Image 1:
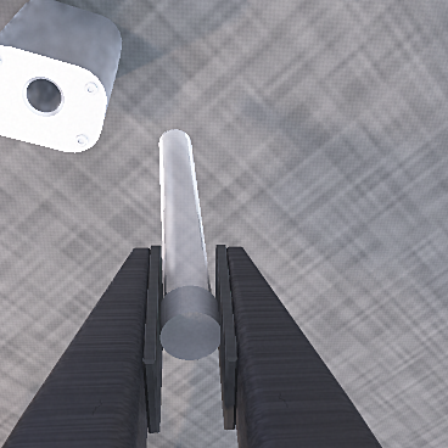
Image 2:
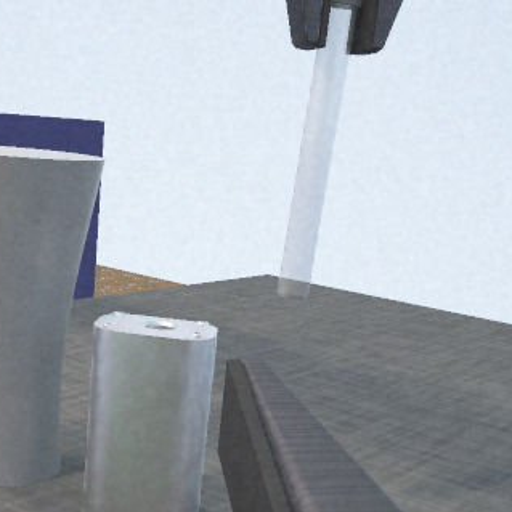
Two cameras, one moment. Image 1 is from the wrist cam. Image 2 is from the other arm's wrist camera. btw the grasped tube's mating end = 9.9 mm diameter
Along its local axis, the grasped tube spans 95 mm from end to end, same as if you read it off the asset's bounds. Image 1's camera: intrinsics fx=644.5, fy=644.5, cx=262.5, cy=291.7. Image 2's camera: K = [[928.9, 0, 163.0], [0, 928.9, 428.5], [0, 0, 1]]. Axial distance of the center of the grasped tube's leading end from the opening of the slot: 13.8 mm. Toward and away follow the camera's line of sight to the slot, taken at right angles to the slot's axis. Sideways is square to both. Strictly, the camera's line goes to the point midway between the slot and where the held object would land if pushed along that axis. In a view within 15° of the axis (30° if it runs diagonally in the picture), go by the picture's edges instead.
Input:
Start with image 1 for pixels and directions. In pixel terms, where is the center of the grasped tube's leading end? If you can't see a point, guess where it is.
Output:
[175, 143]
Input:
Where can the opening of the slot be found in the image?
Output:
[43, 97]
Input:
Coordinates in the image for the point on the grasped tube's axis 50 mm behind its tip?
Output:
[181, 222]
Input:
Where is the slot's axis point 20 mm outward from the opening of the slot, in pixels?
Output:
[31, 120]
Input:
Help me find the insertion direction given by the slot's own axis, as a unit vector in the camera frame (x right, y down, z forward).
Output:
[-0.10, -0.58, 0.81]
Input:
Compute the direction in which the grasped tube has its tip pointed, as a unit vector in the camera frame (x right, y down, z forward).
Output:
[-0.14, -0.58, 0.81]
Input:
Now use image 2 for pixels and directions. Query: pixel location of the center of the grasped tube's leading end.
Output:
[291, 296]
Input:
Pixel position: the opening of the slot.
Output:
[159, 325]
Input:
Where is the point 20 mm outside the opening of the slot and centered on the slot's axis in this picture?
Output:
[165, 264]
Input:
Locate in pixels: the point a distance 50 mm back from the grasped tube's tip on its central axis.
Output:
[319, 134]
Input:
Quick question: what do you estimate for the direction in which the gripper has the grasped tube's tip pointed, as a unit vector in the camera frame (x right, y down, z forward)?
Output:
[-0.12, 0.94, 0.31]
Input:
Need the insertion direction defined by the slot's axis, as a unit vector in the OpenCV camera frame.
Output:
[-0.09, 0.94, 0.32]
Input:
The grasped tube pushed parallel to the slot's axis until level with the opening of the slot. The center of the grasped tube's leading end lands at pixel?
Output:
[286, 338]
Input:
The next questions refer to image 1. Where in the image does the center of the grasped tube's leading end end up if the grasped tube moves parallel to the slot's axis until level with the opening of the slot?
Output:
[175, 126]
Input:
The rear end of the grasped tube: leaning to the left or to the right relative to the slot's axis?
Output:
right
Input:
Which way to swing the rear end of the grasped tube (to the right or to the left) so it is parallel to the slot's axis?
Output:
left
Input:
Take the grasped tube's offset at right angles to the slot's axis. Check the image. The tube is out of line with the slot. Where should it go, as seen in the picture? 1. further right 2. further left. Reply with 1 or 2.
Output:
2
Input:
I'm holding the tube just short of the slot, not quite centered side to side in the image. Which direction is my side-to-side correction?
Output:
Leftward.
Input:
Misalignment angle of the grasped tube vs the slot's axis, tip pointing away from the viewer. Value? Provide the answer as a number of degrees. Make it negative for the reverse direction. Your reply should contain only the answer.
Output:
1
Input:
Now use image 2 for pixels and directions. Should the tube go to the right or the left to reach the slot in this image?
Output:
The left
